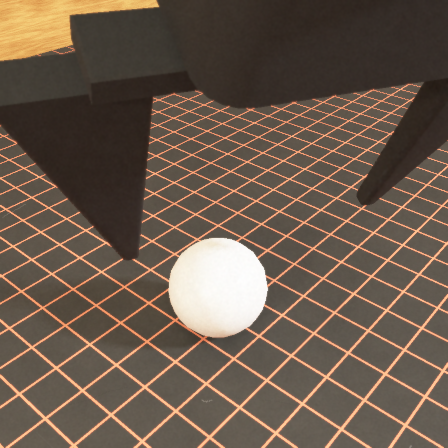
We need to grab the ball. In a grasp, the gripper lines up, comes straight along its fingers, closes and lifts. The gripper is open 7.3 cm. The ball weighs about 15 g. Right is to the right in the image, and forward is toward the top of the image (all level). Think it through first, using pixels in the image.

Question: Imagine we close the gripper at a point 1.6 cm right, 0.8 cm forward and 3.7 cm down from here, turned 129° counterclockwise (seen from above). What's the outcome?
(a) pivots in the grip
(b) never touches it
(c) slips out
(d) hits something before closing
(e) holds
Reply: Open fingertips: (204, 265) and (397, 334)
Their height above the table: 2.4 cm
Way in: a finger hits the ball at (211, 238).
Answer: d
